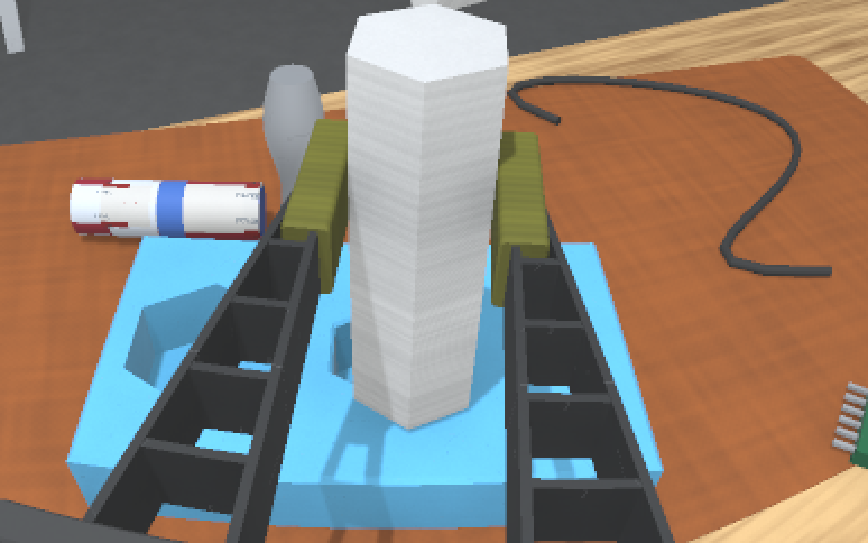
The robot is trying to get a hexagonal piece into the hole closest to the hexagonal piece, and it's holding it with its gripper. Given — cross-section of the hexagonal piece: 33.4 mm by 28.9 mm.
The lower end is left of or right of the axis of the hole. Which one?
Right

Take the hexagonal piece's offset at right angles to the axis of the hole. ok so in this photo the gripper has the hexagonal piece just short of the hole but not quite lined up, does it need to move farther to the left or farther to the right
farther to the left

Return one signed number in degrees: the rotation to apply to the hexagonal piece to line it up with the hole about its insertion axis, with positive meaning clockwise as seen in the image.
-6

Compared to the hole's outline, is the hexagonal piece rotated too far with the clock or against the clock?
with

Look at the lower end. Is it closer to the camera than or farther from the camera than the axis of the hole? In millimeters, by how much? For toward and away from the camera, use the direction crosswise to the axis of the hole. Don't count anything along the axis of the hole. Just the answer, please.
Closer, 12.2 mm

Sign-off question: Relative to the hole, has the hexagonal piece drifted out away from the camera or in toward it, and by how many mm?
In toward the camera, 12.2 mm

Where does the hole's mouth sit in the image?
[387, 348]

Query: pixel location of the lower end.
[413, 378]

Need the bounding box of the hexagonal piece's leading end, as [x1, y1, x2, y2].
[354, 334, 469, 426]

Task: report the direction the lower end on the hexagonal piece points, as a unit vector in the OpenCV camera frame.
[-0.04, 0.88, 0.47]

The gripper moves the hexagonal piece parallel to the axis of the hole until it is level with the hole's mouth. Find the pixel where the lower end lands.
[412, 383]

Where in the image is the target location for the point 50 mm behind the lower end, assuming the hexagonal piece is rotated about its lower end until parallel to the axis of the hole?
[420, 233]

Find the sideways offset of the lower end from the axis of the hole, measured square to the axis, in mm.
14.1 mm
